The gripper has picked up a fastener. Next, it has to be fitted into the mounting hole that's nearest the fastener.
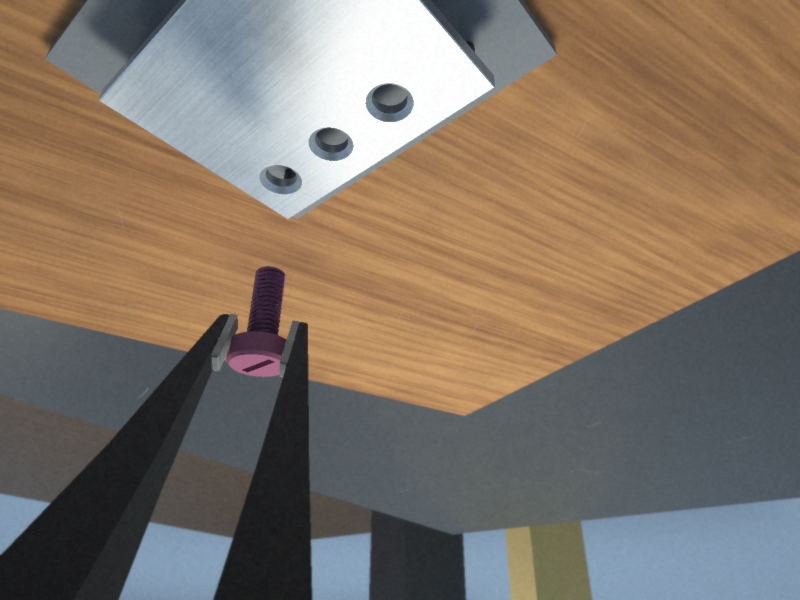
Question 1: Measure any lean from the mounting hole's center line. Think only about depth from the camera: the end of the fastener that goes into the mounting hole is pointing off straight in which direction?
Toward the camera

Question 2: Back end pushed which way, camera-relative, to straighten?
Toward the camera.

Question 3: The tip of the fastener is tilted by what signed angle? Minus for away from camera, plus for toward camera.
+2°

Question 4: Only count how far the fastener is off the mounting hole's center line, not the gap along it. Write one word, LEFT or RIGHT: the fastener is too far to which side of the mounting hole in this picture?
RIGHT
